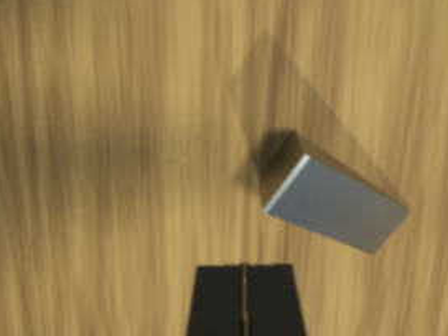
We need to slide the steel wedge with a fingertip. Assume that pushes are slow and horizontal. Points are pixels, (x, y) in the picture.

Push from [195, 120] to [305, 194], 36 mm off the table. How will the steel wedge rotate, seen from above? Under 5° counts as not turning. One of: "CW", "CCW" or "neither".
neither
